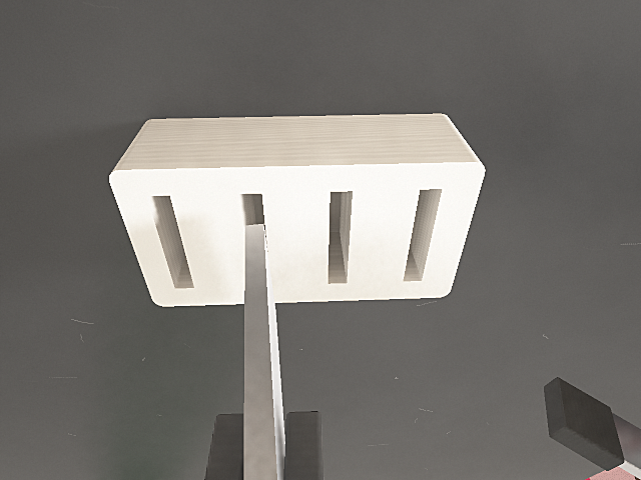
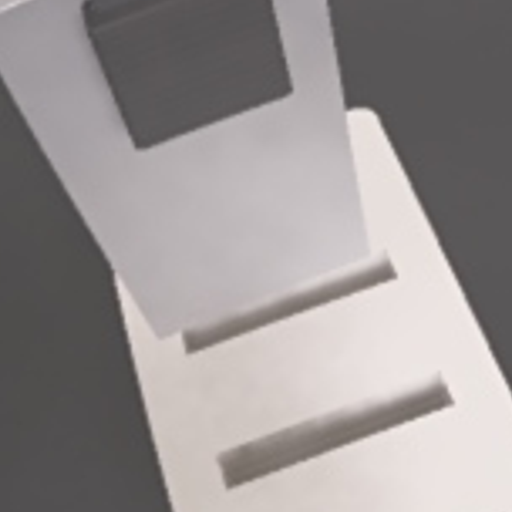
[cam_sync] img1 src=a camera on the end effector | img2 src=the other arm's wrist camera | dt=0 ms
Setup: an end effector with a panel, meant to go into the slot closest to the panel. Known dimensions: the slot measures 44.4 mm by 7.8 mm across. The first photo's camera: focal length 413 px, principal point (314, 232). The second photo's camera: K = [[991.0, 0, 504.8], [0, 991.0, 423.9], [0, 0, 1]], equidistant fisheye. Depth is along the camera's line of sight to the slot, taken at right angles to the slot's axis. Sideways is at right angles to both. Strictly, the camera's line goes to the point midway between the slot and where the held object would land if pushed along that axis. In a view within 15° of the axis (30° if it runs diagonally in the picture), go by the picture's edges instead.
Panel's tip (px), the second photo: (260, 285)
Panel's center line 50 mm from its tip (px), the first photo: (267, 403)
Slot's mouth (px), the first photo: (256, 243)
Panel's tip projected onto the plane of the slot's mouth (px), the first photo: (263, 251)
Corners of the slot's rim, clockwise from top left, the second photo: (178, 325), (386, 249), (398, 278), (186, 355)
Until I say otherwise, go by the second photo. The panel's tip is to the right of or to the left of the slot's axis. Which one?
Left
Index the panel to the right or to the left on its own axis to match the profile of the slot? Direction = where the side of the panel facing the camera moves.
Left
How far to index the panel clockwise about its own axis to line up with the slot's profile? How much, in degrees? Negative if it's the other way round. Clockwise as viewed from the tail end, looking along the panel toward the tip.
2
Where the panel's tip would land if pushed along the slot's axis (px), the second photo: (271, 316)
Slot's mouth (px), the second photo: (287, 301)
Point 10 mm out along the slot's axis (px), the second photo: (277, 271)
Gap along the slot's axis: 10.7 mm
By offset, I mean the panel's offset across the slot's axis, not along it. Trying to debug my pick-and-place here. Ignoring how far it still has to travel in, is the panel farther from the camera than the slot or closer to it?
Closer
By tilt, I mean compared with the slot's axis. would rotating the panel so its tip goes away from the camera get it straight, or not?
no
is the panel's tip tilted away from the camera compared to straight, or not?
yes
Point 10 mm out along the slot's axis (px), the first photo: (254, 262)
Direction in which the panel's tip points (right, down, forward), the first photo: [-0.13, -0.62, 0.77]
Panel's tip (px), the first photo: (261, 271)
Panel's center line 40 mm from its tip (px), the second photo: (210, 155)
